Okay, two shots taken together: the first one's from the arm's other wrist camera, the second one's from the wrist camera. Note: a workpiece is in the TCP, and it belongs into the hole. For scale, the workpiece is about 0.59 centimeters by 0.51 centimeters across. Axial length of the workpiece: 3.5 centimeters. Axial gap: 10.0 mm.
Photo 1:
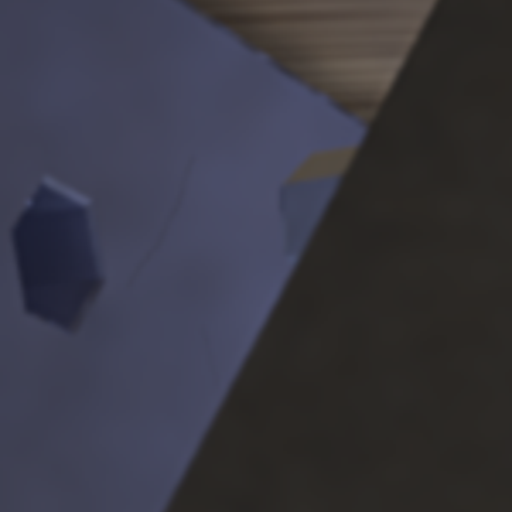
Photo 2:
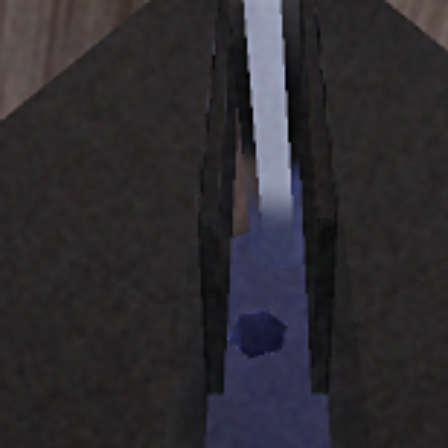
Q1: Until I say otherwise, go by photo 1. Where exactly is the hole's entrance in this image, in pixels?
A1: [59, 255]
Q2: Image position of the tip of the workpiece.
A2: [308, 224]
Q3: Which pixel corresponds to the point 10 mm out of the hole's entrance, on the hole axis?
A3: [264, 225]
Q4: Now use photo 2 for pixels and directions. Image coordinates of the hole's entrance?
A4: [258, 331]
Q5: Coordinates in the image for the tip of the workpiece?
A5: [280, 251]
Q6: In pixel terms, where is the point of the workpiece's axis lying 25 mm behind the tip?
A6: [266, 47]
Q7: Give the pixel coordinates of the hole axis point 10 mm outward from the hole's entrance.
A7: [251, 267]
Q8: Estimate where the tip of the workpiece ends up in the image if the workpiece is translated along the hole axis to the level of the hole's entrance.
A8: [285, 316]
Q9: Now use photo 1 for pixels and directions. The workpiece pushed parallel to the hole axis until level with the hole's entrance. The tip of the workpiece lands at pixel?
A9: [108, 254]
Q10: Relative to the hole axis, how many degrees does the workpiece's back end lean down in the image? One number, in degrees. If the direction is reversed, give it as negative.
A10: 0
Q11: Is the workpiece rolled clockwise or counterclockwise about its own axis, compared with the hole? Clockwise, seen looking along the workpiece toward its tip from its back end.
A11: Clockwise
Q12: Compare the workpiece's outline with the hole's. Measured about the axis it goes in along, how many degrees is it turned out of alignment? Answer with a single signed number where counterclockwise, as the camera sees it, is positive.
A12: -15 degrees
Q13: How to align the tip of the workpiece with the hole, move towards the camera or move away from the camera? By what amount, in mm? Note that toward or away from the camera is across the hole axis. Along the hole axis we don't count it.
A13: Towards, 3.5 mm
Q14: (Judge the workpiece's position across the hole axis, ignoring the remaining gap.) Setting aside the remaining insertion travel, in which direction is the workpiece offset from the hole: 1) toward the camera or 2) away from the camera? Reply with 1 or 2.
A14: 2
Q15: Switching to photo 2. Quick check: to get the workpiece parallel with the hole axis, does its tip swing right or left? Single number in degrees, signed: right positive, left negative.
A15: 0
